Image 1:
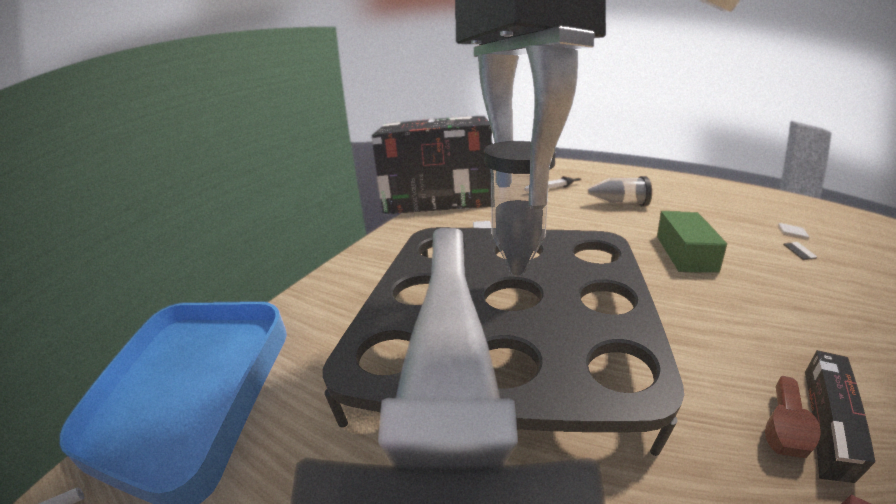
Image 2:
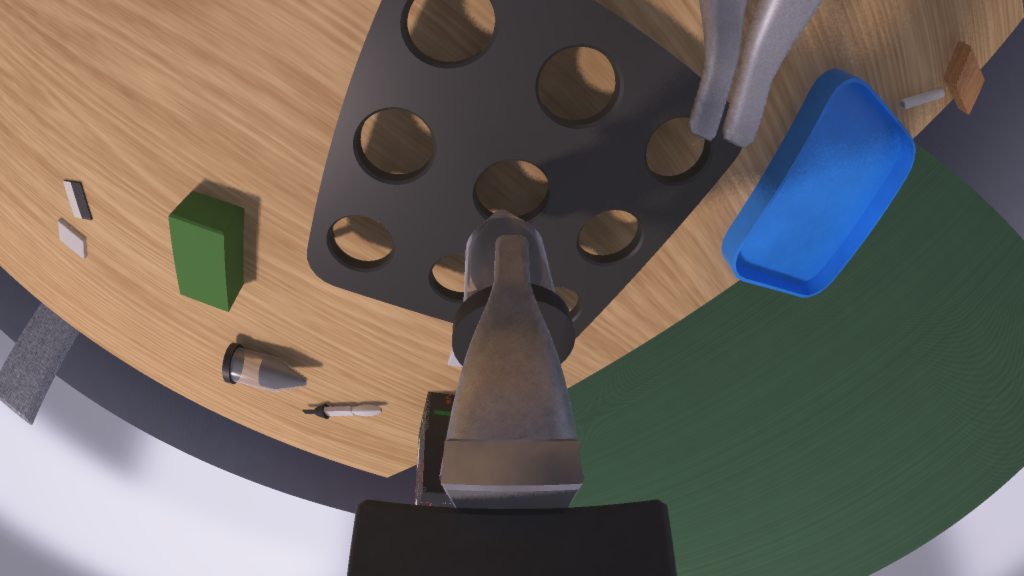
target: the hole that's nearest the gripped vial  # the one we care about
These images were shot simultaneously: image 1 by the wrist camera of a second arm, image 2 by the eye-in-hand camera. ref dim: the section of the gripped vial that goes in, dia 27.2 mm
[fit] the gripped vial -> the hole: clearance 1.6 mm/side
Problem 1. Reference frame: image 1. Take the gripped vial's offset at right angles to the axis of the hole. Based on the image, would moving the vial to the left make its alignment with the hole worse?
No

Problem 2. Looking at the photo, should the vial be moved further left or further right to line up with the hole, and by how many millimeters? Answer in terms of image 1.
Further left, 2.2 mm

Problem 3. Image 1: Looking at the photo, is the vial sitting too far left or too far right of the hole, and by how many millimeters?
Too far right, 2.2 mm

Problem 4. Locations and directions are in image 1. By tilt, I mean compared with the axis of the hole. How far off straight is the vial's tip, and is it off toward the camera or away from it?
4°, away from the camera

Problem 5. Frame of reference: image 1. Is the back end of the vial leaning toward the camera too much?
Yes

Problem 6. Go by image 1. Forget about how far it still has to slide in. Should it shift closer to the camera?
Yes

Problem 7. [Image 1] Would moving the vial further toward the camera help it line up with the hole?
Yes
